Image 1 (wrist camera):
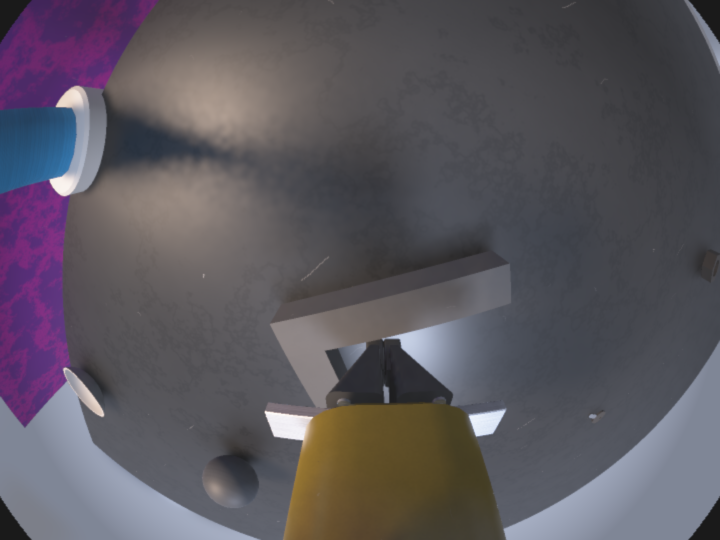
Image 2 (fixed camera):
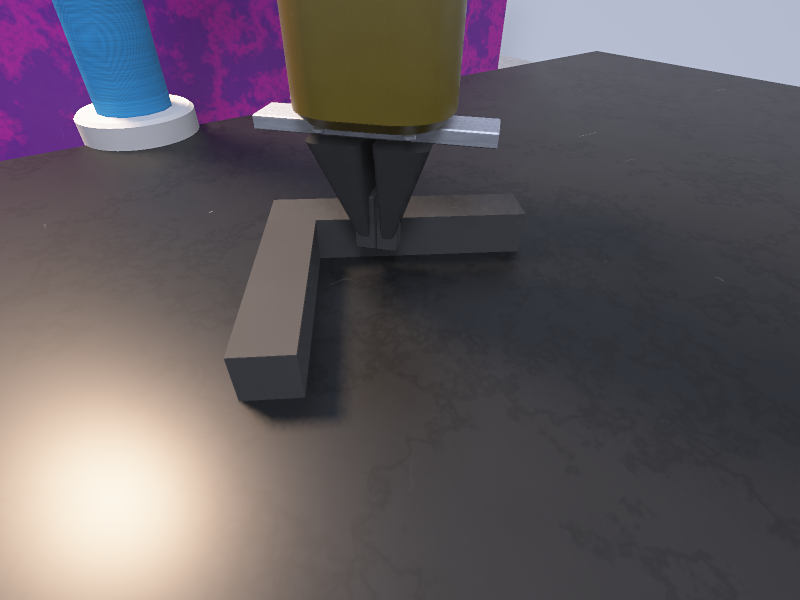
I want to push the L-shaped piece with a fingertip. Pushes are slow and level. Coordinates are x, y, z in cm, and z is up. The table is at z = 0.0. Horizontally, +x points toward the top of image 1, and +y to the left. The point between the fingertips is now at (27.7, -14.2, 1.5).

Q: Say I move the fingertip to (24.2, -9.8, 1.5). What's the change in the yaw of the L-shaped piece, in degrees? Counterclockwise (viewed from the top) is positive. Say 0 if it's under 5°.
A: 0

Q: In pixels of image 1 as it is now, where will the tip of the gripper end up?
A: (313, 387)

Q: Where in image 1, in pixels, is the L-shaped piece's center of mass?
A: (364, 347)

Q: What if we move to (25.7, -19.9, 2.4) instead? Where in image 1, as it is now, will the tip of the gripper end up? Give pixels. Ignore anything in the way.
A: (474, 378)
